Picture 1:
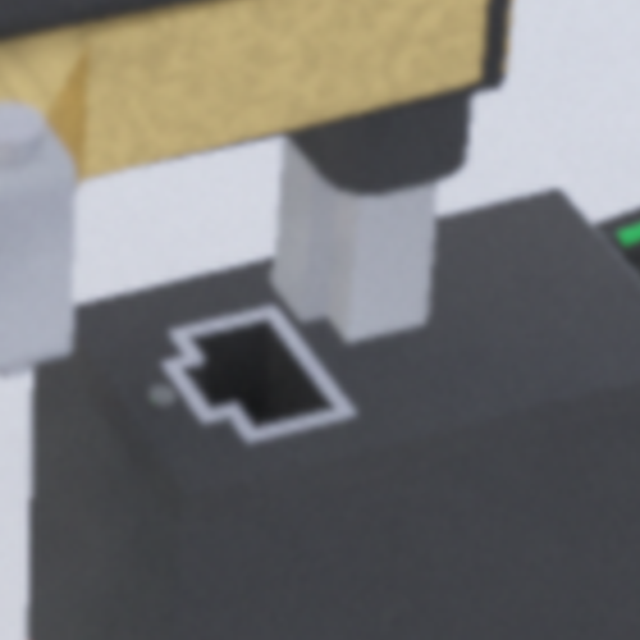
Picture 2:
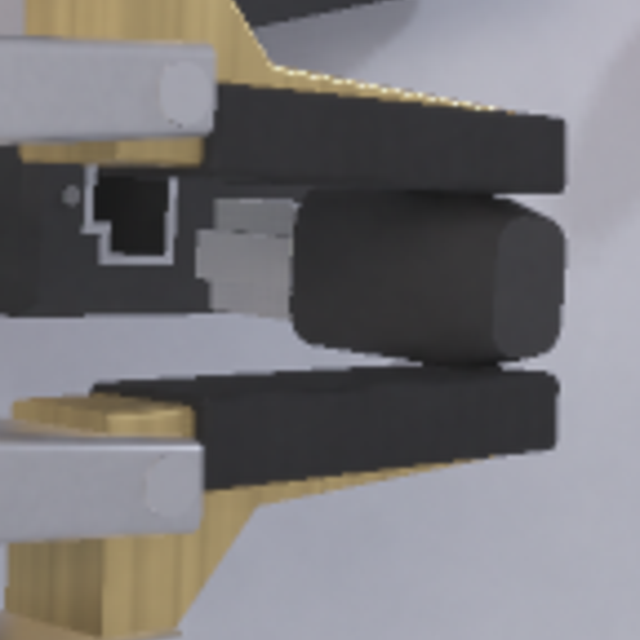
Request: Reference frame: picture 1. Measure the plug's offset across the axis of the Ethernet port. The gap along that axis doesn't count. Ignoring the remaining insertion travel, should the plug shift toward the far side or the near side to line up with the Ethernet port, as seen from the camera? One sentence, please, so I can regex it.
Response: It should shift toward the far side.
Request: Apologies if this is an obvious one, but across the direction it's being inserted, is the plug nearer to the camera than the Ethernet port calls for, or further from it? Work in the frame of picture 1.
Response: nearer
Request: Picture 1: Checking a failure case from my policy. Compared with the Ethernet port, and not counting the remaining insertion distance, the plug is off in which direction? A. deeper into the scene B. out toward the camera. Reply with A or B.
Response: B
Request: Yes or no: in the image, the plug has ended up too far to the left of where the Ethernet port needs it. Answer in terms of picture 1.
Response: No
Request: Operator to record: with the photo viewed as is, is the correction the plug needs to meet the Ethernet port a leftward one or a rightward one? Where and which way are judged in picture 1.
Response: Leftward
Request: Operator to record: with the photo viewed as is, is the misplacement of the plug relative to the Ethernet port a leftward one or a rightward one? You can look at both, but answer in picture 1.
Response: Rightward
